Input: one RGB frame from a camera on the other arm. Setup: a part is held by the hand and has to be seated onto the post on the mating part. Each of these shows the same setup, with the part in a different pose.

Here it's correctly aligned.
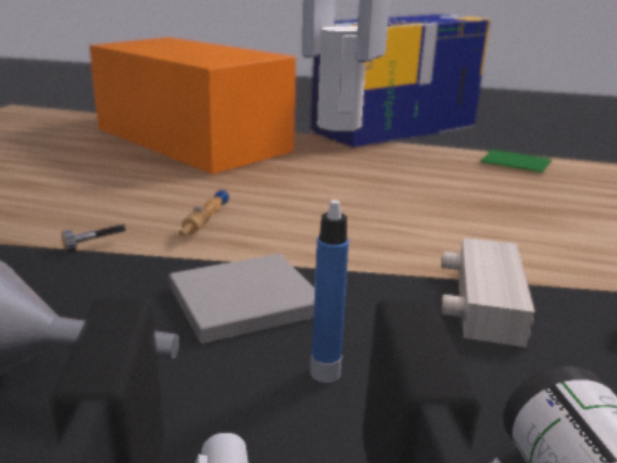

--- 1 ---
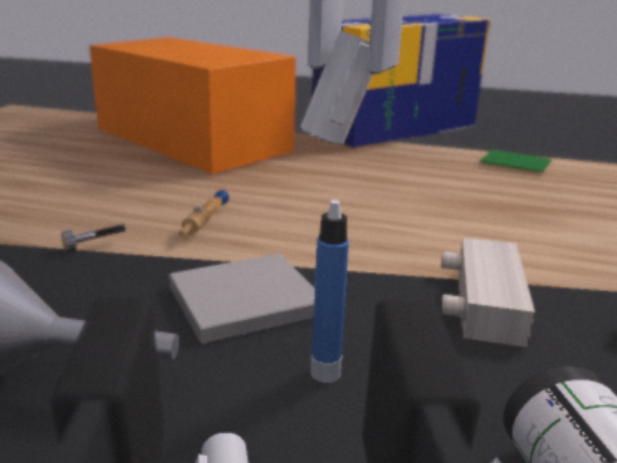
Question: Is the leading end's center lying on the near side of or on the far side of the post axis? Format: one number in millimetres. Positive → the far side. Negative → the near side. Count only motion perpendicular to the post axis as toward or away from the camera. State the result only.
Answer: -12.6

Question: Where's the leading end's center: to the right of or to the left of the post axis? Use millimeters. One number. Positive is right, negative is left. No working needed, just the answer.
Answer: -5.3

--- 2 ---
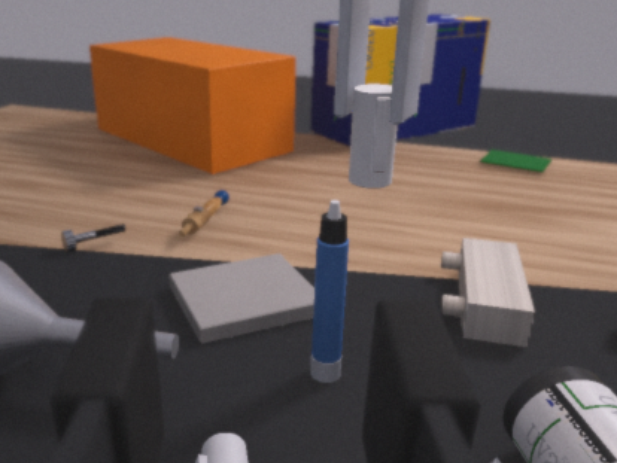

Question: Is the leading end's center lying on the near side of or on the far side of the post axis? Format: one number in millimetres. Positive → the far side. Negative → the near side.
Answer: -3.8

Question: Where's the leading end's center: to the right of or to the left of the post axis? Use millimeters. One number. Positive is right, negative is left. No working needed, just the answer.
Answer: 10.9

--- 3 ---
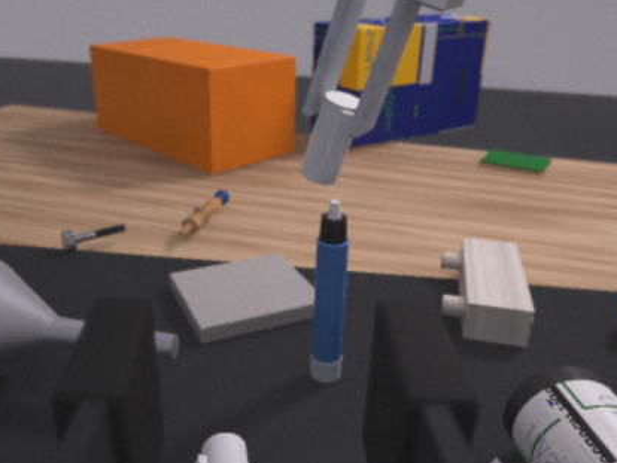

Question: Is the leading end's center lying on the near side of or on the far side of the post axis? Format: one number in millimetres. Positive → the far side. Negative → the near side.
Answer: 16.5

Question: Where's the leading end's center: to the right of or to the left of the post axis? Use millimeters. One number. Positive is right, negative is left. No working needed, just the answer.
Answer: -6.3

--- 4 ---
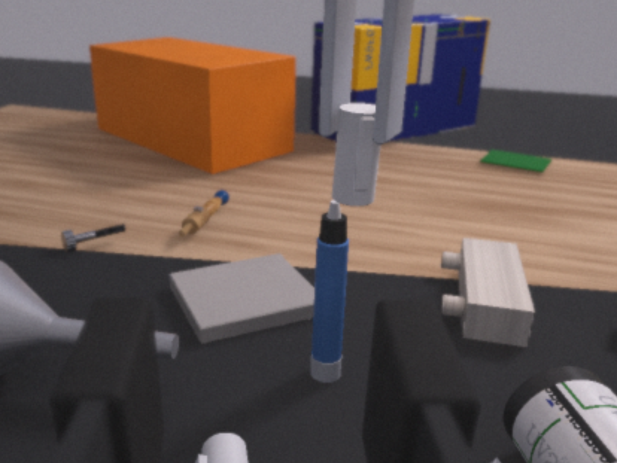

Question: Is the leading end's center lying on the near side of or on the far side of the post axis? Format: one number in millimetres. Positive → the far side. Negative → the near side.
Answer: -5.2

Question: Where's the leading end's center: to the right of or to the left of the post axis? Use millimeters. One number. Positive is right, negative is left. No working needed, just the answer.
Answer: 5.7

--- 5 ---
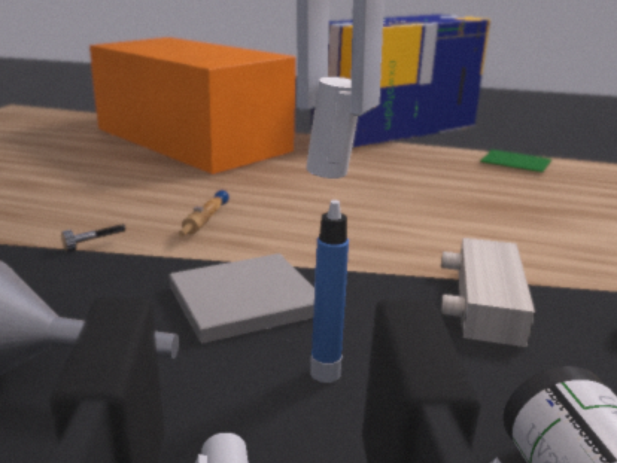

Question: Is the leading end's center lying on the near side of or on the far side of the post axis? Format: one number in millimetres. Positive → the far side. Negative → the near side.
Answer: 1.6

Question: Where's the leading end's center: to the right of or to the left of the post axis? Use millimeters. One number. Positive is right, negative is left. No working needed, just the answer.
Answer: -3.4

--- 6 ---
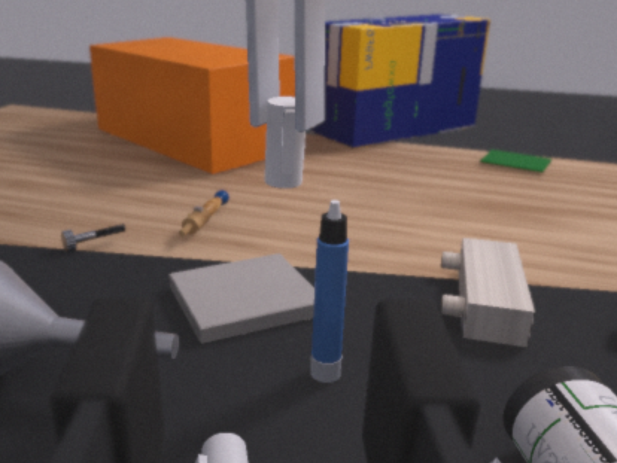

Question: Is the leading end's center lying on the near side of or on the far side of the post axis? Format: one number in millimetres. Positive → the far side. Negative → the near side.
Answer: 17.1

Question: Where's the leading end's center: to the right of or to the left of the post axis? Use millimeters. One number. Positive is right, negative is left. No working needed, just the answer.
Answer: -18.4

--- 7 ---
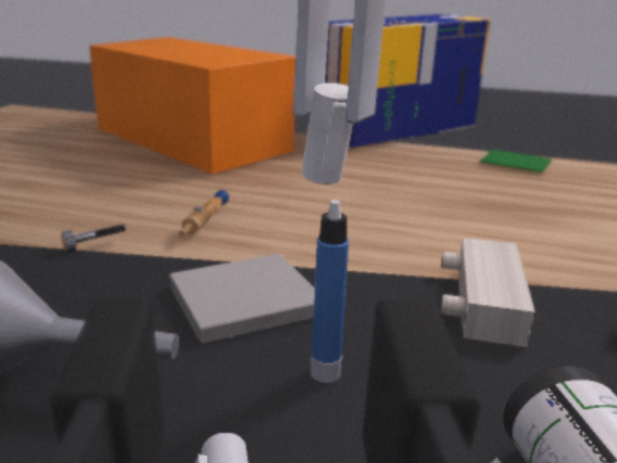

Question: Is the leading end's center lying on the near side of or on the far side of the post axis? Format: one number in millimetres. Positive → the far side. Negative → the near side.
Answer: 3.5

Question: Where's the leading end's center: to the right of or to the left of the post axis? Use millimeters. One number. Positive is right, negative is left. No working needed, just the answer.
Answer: -5.0
